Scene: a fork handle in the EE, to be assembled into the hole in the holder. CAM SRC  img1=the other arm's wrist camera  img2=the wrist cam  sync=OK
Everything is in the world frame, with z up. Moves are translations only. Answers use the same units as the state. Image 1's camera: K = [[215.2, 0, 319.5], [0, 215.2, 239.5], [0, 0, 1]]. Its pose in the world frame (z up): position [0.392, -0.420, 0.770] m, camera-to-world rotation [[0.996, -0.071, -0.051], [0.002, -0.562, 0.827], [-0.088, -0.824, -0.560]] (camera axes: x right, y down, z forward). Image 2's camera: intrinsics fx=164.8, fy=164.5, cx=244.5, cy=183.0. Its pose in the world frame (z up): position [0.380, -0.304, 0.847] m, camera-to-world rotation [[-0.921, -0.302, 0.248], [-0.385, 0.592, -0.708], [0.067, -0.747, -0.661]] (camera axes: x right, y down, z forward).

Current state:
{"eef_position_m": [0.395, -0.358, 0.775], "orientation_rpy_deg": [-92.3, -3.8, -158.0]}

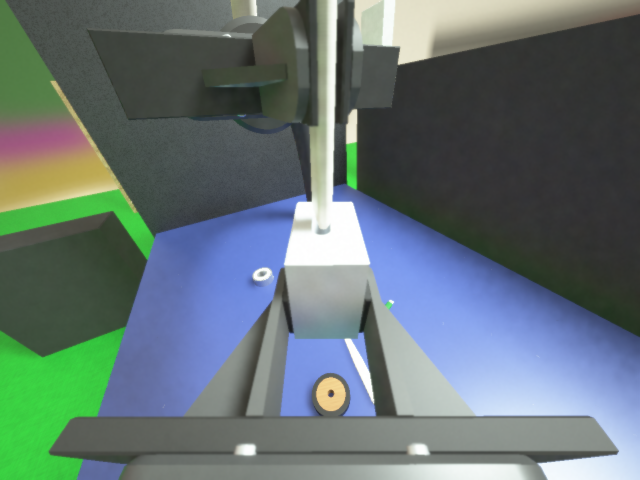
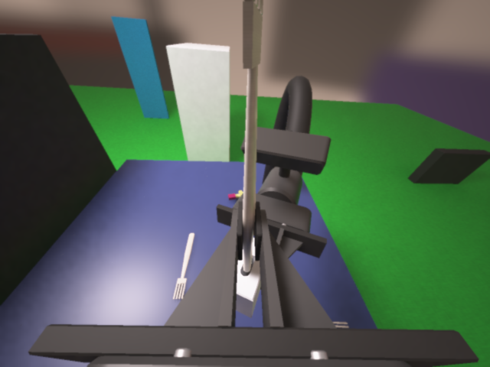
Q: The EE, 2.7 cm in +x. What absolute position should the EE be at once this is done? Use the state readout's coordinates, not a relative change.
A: [0.422, -0.358, 0.775]

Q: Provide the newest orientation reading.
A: [-92.3, -3.8, -158.0]

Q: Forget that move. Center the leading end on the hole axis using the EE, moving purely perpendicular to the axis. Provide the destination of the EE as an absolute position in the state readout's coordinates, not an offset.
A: [0.395, -0.358, 0.775]
